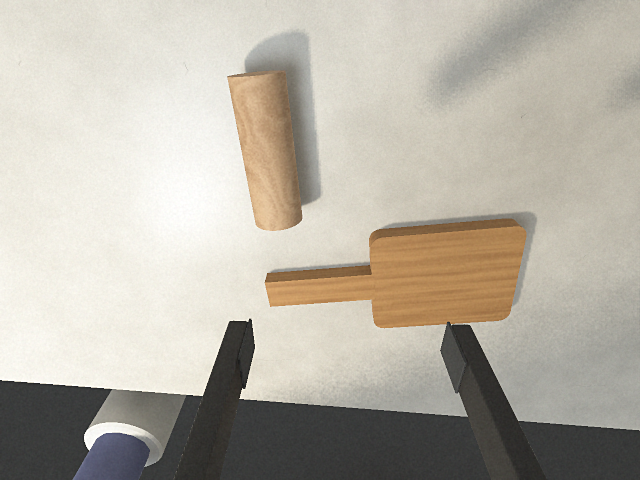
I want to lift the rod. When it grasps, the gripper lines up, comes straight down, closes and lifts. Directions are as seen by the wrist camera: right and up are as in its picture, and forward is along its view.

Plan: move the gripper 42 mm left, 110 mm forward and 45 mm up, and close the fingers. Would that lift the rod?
No

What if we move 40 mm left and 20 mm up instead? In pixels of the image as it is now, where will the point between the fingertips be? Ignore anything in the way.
[252, 286]

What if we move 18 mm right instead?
[390, 334]

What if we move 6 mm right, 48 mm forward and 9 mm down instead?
[352, 327]

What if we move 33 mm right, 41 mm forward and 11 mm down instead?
[403, 334]

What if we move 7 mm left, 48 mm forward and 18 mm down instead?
[328, 342]

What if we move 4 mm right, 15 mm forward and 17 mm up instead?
[353, 290]

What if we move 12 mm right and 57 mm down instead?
[375, 469]

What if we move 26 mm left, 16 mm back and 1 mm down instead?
[281, 348]
